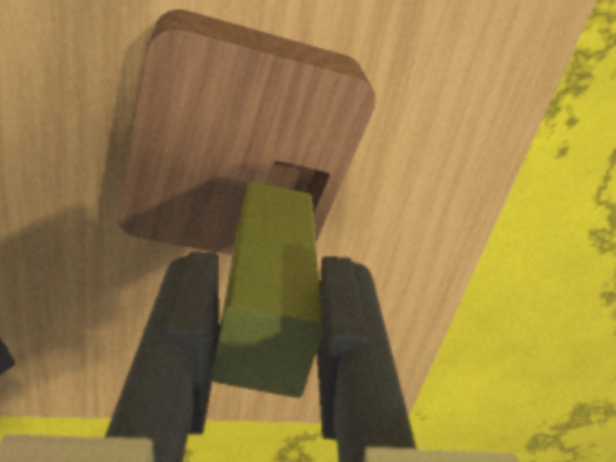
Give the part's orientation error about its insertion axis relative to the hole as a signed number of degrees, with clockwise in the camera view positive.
-4°
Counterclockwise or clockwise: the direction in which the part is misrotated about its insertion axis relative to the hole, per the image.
counterclockwise
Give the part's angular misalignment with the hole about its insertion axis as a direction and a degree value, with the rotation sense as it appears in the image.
anticlockwise 4 deg
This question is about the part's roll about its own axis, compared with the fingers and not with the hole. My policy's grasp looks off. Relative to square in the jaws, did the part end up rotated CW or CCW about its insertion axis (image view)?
CW
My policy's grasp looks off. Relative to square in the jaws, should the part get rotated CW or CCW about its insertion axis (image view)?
CCW
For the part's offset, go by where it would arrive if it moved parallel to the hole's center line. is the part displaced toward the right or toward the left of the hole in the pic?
toward the left
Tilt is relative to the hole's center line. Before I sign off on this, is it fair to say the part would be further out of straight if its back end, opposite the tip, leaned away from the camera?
No
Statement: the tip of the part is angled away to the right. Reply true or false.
true
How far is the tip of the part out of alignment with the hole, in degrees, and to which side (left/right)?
4 degrees, right
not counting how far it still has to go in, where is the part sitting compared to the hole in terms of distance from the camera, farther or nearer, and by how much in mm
nearer, 7.9 mm
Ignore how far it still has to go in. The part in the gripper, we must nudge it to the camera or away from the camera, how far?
Away from the camera, 7.9 mm.
